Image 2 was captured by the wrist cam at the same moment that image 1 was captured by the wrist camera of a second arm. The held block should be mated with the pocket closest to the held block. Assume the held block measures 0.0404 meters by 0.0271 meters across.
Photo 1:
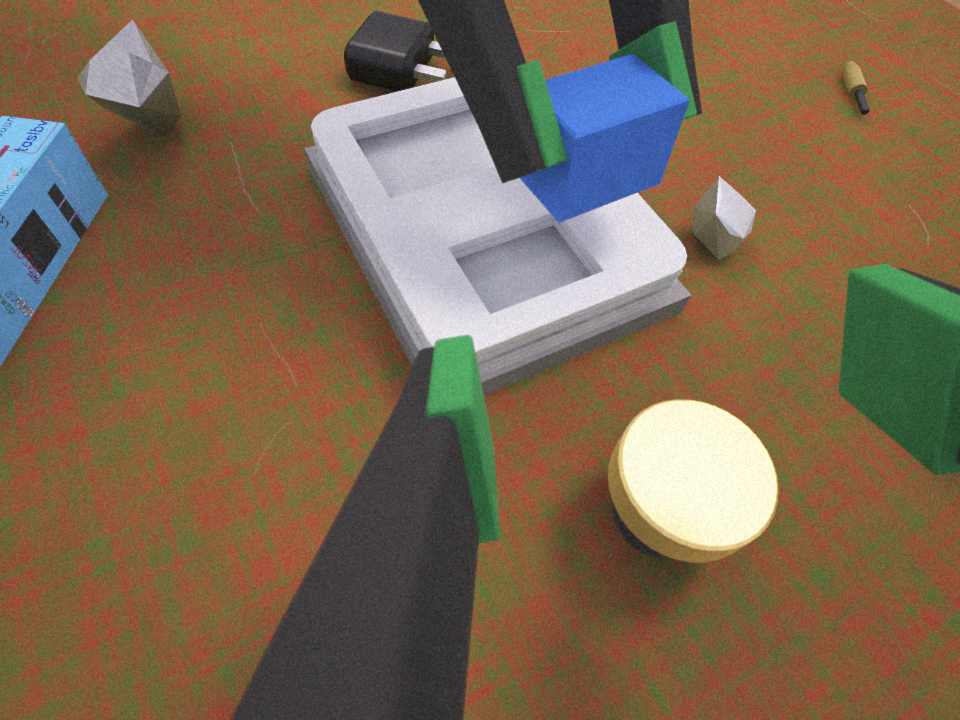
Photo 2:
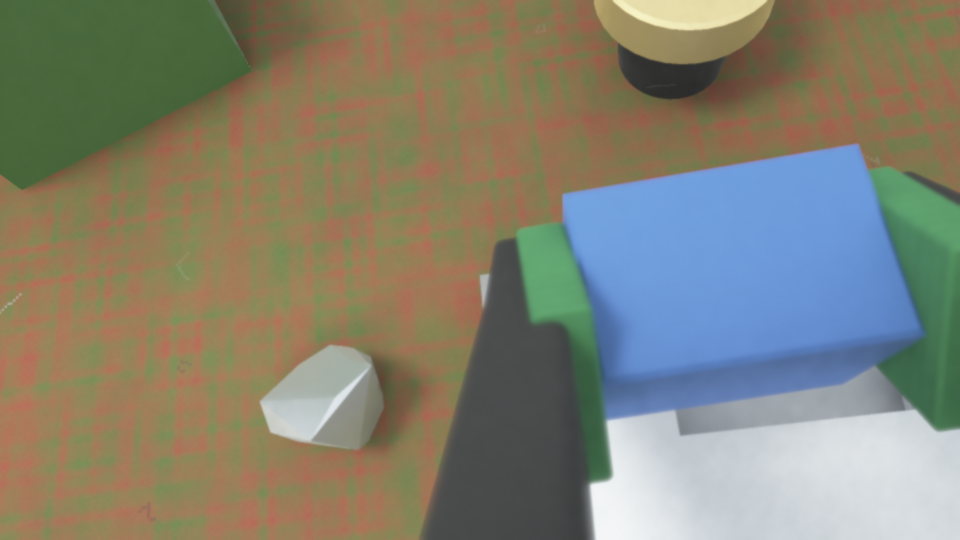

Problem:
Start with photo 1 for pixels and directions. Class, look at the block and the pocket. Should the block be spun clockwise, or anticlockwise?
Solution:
clockwise

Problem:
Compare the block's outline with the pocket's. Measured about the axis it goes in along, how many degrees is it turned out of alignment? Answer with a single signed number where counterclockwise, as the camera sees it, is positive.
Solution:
+2 degrees

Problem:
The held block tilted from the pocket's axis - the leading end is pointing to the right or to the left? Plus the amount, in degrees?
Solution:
Right, 1°

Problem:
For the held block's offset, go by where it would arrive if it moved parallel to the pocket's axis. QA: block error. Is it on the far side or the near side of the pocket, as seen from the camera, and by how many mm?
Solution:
Far side, 15.6 mm

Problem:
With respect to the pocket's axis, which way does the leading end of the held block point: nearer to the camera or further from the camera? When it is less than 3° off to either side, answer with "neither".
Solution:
neither

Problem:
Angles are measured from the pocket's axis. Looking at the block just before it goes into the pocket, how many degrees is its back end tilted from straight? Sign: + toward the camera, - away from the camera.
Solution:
-2°
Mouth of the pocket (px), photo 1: [525, 259]
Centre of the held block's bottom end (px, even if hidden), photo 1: [586, 180]
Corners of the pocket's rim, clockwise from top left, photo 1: [447, 247], [557, 210], [604, 270], [490, 314]
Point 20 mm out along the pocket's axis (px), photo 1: [532, 218]
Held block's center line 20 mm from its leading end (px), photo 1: [598, 127]
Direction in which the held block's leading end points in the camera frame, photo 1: [-0.04, 0.56, 0.83]
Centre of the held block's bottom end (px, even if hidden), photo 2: [696, 325]
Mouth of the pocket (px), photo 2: [780, 340]
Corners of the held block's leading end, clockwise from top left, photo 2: [569, 273], [790, 237], [834, 381], [596, 418]
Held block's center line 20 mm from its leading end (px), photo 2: [718, 287]
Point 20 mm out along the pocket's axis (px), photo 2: [808, 308]
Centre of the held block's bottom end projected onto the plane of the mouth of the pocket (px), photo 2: [676, 366]
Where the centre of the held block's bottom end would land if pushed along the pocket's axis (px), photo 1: [571, 236]

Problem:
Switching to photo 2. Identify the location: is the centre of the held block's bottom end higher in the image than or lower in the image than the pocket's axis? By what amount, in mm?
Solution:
Lower, 4.6 mm

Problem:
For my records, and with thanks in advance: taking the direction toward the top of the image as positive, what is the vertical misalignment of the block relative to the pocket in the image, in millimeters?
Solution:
-4.6 mm
